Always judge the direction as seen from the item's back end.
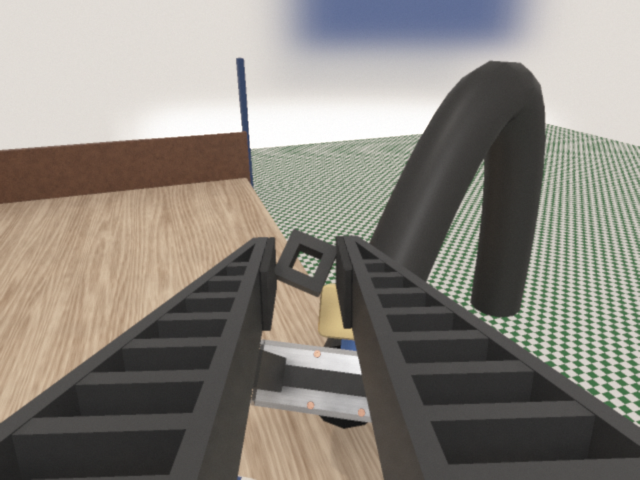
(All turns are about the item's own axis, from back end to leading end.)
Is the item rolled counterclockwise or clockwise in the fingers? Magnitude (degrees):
25.0° clockwise
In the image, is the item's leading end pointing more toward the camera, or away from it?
Away
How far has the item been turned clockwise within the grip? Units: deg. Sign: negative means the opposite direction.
25.0
